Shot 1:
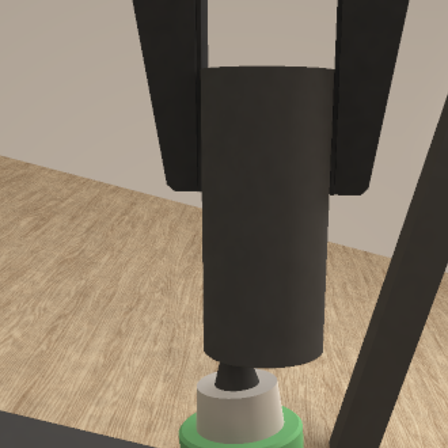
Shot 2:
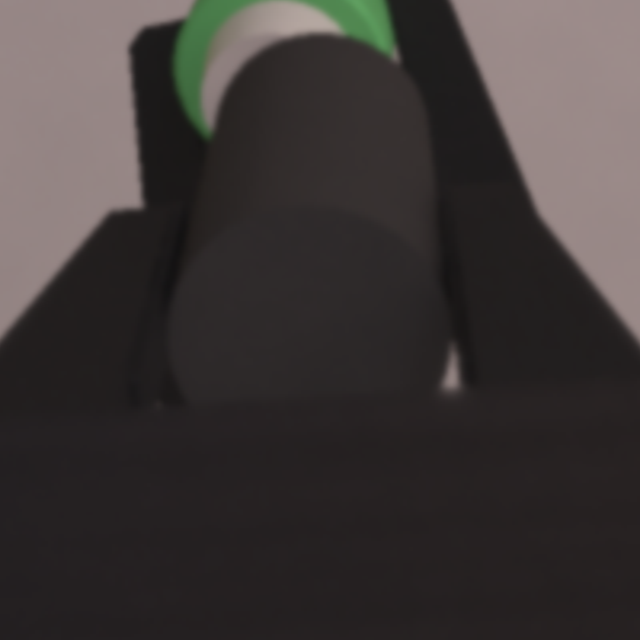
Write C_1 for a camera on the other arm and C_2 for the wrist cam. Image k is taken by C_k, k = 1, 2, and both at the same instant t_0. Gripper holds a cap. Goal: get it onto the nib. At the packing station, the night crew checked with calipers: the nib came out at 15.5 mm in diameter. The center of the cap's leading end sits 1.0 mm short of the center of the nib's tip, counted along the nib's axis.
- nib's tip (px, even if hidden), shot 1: x=234, y=353
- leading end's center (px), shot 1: x=263, y=350
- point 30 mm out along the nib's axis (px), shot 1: x=220, y=173
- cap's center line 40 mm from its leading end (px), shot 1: x=267, y=95
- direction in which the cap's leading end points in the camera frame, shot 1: [-0.01, 0.95, 0.32]
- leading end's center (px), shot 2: x=321, y=133
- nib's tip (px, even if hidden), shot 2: x=266, y=122
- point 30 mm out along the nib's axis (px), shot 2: x=225, y=268
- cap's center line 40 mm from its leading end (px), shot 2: x=310, y=317
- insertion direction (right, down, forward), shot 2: [0.10, -0.32, 0.94]
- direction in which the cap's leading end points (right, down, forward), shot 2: [0.04, -0.26, 0.97]
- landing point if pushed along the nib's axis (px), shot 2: x=322, y=129
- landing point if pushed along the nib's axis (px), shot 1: x=263, y=355
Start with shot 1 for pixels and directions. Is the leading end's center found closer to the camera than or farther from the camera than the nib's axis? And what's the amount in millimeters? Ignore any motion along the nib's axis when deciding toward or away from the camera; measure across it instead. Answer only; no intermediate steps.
closer, 2.0 mm
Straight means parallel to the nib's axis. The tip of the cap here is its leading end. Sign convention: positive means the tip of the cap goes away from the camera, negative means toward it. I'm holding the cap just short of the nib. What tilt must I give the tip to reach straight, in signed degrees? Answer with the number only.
2
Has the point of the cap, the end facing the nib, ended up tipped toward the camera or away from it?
Toward the camera
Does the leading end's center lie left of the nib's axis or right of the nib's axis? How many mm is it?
right, 4.8 mm
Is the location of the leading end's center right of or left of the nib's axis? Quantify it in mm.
right, 4.8 mm
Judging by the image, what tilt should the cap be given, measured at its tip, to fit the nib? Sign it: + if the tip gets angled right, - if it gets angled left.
4°
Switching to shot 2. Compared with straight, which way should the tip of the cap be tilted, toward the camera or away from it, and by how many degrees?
Toward the camera, 4°
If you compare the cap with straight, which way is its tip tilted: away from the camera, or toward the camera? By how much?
Away from the camera, 4 degrees
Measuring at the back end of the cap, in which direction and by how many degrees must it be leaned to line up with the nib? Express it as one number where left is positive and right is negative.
+3°
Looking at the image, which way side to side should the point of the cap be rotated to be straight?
Right
